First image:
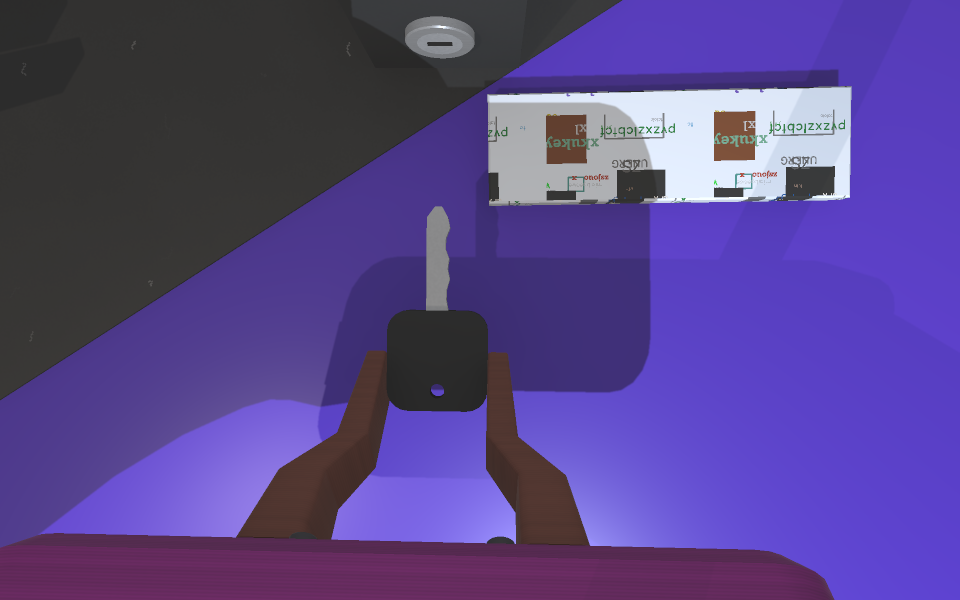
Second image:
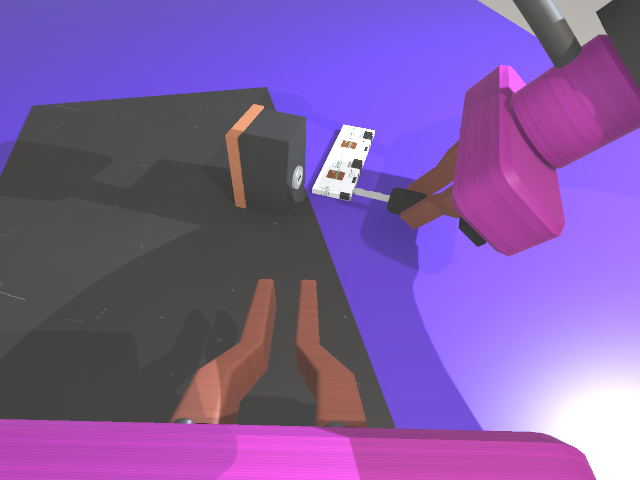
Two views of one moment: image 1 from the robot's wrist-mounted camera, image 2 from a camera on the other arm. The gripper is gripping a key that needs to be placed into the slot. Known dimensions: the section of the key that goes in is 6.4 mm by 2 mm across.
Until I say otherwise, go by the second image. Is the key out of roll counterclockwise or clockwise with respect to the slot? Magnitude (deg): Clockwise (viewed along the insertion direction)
0°
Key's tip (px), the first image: [438, 207]
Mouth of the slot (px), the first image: [439, 44]
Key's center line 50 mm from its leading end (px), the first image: [437, 387]
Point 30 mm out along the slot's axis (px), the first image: [439, 155]
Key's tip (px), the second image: [353, 190]
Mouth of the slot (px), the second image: [299, 178]
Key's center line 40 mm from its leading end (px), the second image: [404, 202]
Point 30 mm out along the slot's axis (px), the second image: [335, 186]
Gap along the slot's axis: 44.2 mm
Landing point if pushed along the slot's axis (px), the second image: [299, 177]
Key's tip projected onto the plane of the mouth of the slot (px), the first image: [440, 43]
